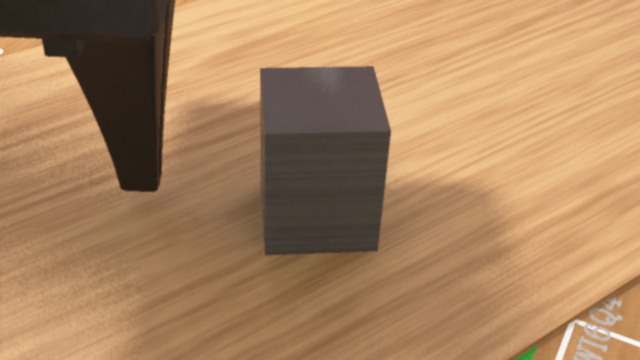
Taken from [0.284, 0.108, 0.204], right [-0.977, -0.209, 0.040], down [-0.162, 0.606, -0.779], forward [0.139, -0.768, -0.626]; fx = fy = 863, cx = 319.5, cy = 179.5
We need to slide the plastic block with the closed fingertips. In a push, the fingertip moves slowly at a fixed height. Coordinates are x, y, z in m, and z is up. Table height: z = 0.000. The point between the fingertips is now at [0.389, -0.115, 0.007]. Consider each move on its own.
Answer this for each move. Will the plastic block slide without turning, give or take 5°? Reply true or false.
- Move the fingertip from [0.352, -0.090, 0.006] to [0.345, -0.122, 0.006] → false
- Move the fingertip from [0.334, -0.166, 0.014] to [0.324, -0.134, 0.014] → false
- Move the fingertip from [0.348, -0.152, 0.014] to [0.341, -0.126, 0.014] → false
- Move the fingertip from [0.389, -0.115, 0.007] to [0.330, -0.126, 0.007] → false
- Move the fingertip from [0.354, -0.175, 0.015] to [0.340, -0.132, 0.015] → false
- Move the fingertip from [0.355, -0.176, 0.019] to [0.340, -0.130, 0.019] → false
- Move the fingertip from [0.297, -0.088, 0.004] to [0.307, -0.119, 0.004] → false
